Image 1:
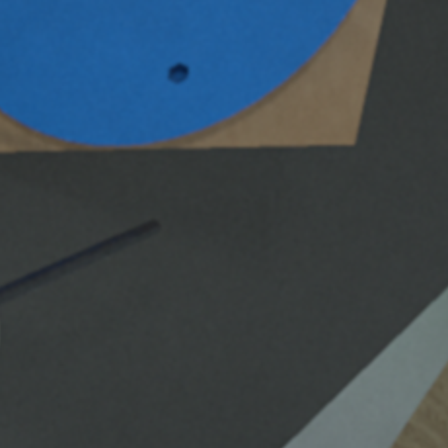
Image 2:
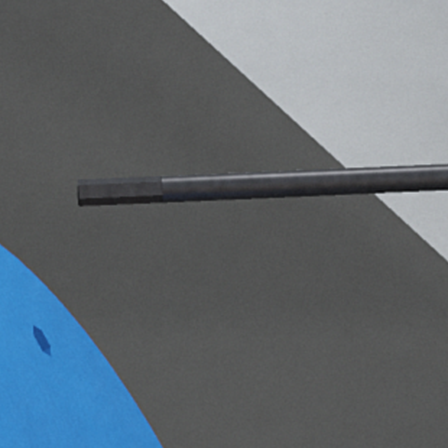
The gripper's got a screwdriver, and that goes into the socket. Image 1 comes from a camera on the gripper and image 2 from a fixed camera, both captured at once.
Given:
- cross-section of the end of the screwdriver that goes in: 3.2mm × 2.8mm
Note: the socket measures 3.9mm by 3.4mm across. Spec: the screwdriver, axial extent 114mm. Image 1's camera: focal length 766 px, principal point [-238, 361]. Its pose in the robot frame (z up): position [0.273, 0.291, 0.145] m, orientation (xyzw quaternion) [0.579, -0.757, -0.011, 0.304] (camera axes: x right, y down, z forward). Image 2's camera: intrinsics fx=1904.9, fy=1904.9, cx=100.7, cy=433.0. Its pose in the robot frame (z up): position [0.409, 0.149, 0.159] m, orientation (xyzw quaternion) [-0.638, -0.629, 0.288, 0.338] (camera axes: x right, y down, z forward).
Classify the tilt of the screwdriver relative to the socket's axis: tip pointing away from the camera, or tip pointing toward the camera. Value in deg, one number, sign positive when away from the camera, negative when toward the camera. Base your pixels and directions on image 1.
-3
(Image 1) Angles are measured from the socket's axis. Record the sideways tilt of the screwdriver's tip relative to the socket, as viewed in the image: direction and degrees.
Right, 31°
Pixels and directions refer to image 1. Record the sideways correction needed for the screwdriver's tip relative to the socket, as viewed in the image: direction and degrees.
Left, 31°
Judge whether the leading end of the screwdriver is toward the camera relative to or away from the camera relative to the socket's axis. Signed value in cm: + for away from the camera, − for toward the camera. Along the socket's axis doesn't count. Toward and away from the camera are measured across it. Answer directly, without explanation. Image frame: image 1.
2.82
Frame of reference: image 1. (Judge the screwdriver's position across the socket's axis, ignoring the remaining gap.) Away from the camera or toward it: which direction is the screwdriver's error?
Away from the camera.
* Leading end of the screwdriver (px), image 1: [154, 226]
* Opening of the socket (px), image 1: [178, 73]
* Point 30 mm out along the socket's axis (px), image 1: [168, 112]
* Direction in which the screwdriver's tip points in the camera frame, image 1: [0.84, -0.36, 0.40]
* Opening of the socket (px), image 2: [42, 340]
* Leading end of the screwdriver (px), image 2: [77, 193]
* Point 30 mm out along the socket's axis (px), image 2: [286, 205]
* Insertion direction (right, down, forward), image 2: [-0.84, 0.45, 0.30]
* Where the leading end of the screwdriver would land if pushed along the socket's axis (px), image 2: [43, 212]
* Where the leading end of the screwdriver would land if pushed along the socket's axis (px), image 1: [156, 218]
